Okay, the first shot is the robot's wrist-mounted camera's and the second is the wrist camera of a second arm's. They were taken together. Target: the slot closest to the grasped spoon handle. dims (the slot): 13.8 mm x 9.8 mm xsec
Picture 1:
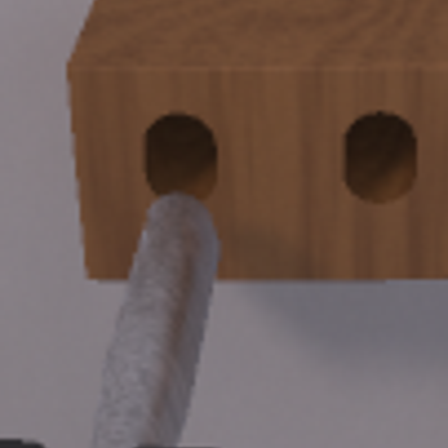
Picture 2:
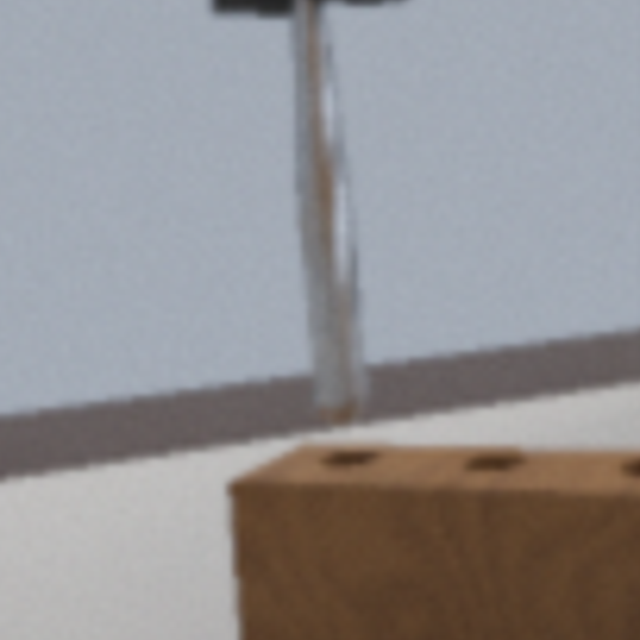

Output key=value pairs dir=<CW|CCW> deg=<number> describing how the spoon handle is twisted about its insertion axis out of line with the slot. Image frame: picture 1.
dir=CCW deg=12

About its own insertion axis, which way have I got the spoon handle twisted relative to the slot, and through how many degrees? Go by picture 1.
Counterclockwise, through 12 degrees.

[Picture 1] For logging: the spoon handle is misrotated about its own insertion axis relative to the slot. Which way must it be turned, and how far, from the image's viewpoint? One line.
clockwise 12 degrees

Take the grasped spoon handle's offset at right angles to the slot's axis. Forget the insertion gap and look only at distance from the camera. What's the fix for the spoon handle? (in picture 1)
Move it toward the camera.

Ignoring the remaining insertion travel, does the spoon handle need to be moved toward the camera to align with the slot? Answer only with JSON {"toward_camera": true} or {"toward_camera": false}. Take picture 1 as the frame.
{"toward_camera": true}

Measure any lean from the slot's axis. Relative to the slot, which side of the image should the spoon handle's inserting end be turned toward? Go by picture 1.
Left

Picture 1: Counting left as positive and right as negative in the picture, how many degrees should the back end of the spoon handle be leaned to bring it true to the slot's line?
-2°

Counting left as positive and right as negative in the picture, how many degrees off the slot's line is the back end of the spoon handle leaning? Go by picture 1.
2°

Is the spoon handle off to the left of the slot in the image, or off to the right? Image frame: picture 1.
It's off to the right.
